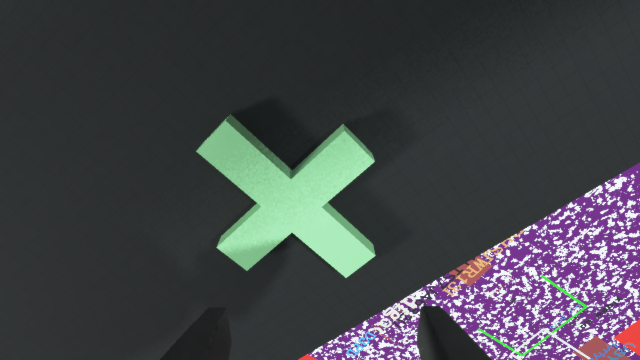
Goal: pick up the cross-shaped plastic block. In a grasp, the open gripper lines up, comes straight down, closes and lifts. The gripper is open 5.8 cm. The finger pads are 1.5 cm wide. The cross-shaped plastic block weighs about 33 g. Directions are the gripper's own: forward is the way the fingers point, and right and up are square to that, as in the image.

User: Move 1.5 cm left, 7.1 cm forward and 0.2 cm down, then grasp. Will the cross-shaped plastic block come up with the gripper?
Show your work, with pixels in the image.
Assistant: Open fingertips: [229, 214] and [352, 213]
Their height above the table: 1.6 cm
Way in: clear.
Between the pads: nothing. They close 0.5 cm short of it.
Answer: No.

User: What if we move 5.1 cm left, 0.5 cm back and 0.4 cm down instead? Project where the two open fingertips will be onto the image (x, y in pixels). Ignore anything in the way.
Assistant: [56, 350] and [249, 349]

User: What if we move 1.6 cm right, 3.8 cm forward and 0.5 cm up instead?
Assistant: [290, 240] and [439, 239]

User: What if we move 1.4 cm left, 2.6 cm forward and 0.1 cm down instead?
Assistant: [205, 273] and [363, 272]

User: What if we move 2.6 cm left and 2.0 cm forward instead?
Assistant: [167, 282] and [331, 281]
